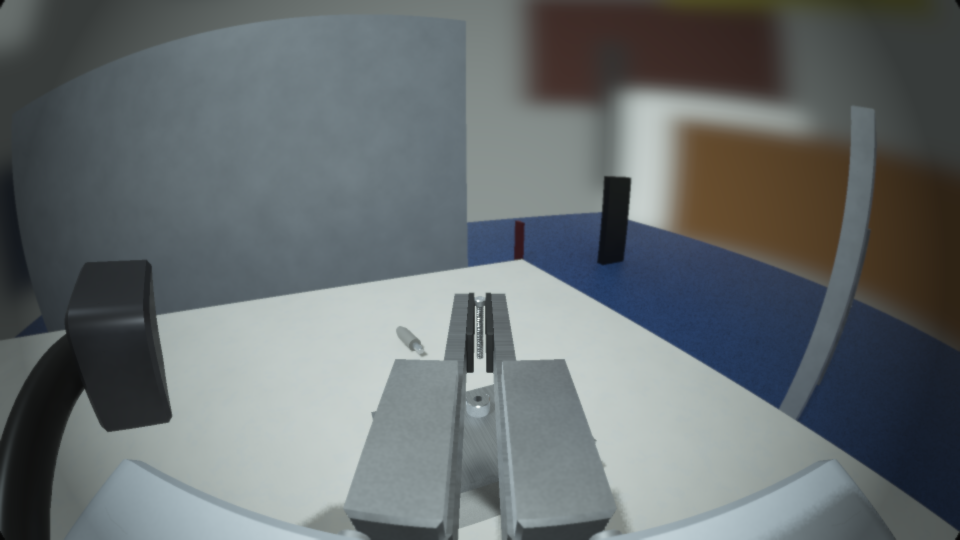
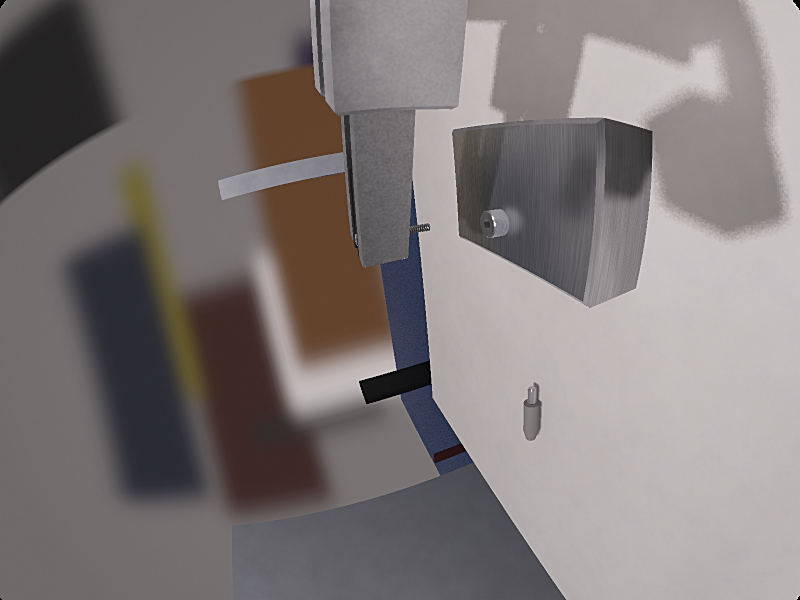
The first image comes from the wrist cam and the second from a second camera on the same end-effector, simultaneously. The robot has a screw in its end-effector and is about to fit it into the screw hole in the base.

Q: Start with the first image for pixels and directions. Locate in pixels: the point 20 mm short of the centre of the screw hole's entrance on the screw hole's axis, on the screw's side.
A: (477, 364)

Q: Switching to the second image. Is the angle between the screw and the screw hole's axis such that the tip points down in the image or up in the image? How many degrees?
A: 0 degrees

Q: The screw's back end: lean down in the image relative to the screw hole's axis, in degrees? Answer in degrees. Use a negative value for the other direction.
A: 0

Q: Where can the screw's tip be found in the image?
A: (429, 226)

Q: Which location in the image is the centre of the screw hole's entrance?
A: (487, 224)

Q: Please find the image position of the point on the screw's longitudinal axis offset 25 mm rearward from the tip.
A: (362, 239)

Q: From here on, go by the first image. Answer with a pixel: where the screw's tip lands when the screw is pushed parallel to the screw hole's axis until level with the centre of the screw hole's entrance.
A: (480, 402)

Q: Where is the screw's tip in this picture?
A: (480, 357)

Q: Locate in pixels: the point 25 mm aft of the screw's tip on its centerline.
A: (480, 303)

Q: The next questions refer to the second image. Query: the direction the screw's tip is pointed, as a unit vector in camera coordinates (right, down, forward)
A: [0.95, -0.23, 0.23]

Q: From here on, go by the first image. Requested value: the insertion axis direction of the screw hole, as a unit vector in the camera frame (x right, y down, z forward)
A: [0.00, 0.94, 0.34]

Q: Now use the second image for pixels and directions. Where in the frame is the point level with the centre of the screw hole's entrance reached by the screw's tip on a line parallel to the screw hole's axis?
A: (487, 217)

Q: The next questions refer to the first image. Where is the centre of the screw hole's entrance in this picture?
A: (478, 398)

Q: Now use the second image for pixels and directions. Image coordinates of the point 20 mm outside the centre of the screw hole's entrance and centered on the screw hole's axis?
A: (442, 231)

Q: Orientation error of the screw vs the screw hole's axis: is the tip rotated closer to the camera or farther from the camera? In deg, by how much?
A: 0 degrees

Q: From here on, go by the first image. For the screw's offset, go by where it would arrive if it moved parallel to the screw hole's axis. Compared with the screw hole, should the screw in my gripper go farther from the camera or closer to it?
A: It should go farther from the camera.

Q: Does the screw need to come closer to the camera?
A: No.
